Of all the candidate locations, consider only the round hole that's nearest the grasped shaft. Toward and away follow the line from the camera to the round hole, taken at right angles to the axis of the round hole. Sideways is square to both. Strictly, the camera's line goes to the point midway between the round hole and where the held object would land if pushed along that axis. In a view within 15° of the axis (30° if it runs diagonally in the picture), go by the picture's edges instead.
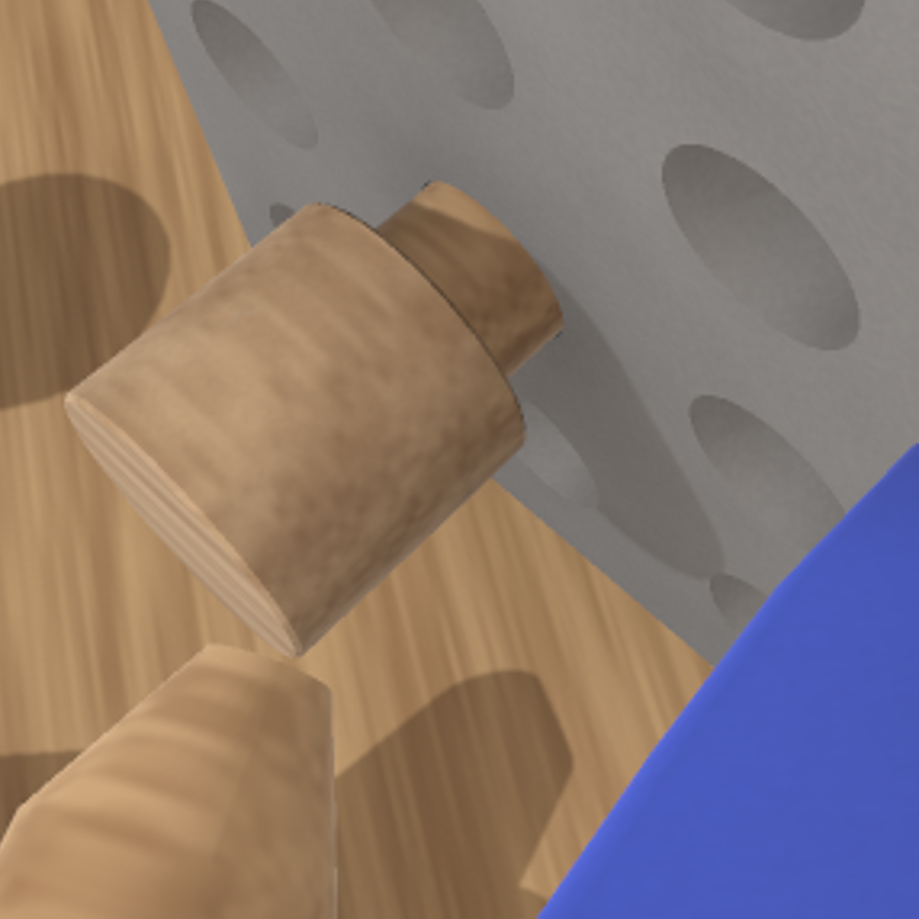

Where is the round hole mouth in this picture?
[758, 249]

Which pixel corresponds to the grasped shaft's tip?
[269, 670]

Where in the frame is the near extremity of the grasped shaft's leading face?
[276, 660]

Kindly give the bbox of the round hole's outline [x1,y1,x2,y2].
[662, 144, 859, 349]

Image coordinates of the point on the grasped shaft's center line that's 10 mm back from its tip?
[194, 835]

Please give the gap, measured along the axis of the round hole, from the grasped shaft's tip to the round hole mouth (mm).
45.3

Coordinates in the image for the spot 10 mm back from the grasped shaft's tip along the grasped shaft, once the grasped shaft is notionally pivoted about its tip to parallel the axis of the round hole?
[134, 797]

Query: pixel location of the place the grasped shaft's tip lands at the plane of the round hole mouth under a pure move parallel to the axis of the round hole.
[755, 214]

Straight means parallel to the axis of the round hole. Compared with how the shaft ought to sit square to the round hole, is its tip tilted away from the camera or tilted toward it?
Away from the camera

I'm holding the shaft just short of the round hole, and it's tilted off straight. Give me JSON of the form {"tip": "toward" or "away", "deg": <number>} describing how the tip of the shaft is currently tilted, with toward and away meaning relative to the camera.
{"tip": "away", "deg": 4}

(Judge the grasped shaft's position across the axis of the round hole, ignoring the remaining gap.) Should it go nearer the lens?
No

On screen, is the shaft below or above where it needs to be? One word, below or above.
above

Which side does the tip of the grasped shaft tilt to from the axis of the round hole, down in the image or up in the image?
Up
